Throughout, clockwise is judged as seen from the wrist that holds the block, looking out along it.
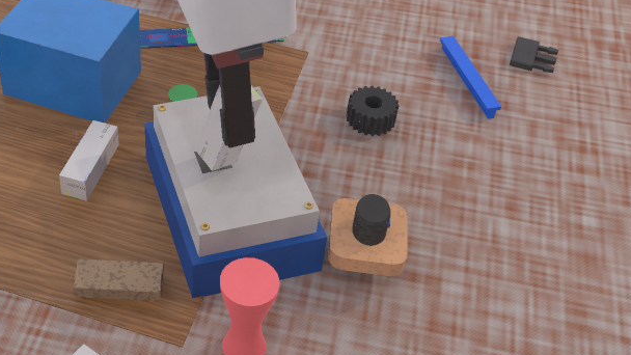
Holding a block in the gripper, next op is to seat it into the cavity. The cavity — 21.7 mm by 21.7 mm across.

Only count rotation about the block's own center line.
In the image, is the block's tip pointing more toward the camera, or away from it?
away
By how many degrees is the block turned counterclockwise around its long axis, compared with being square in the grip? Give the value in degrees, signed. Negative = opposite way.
21
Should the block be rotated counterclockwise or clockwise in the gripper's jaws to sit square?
clockwise
